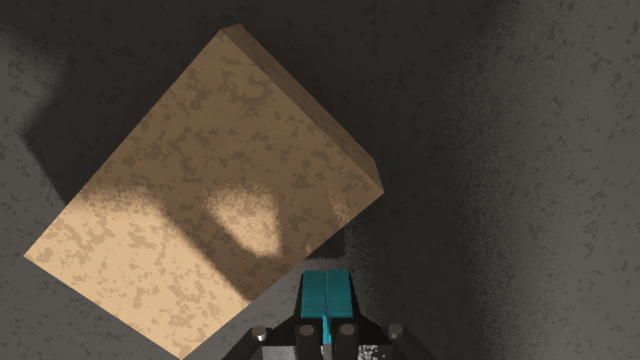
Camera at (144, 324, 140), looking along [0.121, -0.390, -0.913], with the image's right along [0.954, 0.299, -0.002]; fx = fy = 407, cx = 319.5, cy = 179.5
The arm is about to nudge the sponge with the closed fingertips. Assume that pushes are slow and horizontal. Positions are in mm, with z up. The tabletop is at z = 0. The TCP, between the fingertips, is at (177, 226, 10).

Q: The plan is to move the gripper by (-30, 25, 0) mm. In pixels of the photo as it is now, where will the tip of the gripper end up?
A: (268, 209)

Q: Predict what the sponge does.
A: It slides, and turns counterclockwise by about 10° (seen from above).
